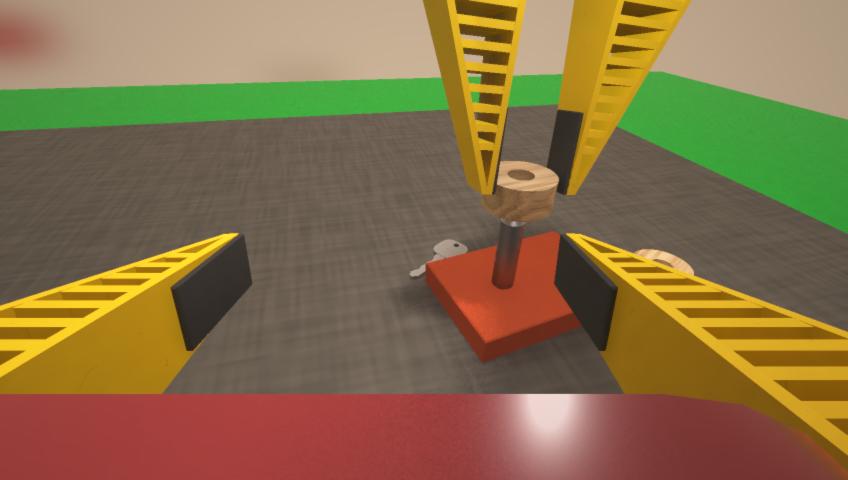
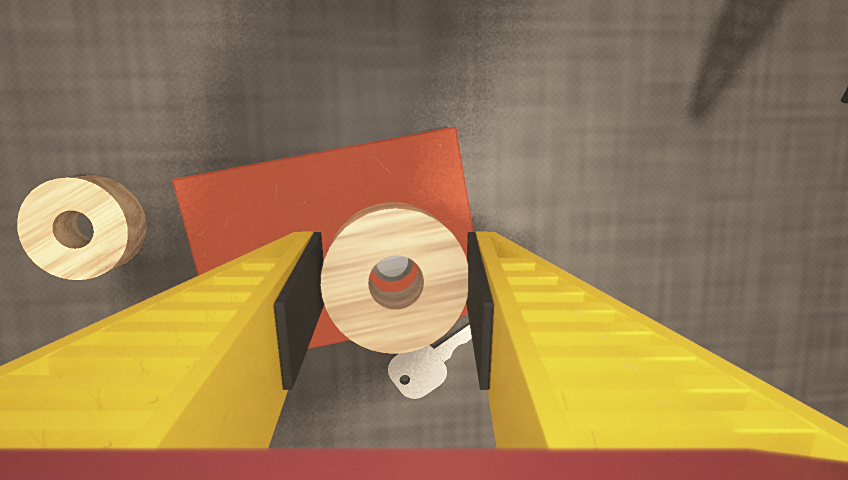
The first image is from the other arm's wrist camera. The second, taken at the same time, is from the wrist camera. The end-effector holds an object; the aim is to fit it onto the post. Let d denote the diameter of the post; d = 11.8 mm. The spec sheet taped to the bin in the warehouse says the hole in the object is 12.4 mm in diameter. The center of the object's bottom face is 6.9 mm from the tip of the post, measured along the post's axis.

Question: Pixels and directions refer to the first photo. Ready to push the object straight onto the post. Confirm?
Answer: Yes. It's lined up and straight, so slide it straight on.
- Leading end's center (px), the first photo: (515, 204)
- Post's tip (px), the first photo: (513, 217)
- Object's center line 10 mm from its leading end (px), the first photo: (519, 185)
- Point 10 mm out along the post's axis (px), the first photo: (517, 198)
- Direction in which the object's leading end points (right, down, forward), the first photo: [-0.03, 0.83, 0.55]
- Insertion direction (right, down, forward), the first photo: [-0.03, 0.84, 0.55]
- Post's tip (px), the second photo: (392, 261)
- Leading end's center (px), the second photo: (393, 268)
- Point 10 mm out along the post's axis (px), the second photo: (393, 269)
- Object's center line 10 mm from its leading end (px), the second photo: (395, 277)
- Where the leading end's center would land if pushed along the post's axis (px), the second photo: (391, 262)
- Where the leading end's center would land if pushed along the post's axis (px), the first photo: (513, 217)
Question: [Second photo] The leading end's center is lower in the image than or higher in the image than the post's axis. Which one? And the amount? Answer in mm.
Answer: 0.2 mm lower
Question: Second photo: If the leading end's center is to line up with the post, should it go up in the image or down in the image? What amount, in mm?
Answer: 0.2 mm up
